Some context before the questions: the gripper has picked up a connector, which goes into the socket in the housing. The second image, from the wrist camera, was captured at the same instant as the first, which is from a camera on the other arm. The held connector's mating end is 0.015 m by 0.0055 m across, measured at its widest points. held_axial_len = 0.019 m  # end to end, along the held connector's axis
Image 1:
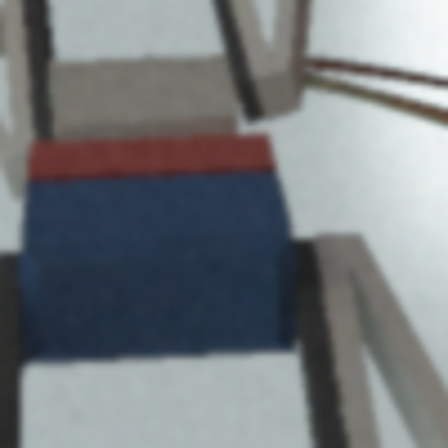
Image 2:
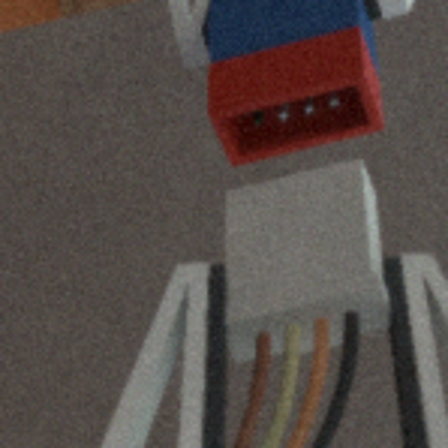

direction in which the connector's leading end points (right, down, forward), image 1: [0.09, 0.21, -0.97]
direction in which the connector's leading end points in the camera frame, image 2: [-0.08, -0.64, 0.77]
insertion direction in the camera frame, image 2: [-0.08, -0.64, 0.77]
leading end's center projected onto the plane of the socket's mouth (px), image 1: (151,194)
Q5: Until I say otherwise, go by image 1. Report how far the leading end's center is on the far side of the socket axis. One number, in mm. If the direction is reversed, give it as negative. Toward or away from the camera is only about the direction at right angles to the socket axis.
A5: 0.2
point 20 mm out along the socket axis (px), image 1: (146,118)
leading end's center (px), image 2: (300,190)
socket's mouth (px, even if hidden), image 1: (151,192)
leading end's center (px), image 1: (148,153)
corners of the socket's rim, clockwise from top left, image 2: (221,118), (356,84), (371,124), (239,157)
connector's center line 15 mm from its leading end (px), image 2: (305,295)
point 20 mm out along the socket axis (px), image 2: (302,251)
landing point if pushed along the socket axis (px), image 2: (297,123)
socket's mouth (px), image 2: (296,121)
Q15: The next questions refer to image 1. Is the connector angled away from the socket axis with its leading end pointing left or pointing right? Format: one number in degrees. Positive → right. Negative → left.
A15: 0
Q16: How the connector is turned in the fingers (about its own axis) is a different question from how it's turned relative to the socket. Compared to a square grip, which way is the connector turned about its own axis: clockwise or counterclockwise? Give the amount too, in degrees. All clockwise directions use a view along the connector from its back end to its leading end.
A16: counterclockwise, 16 degrees
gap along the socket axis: 10.8 mm
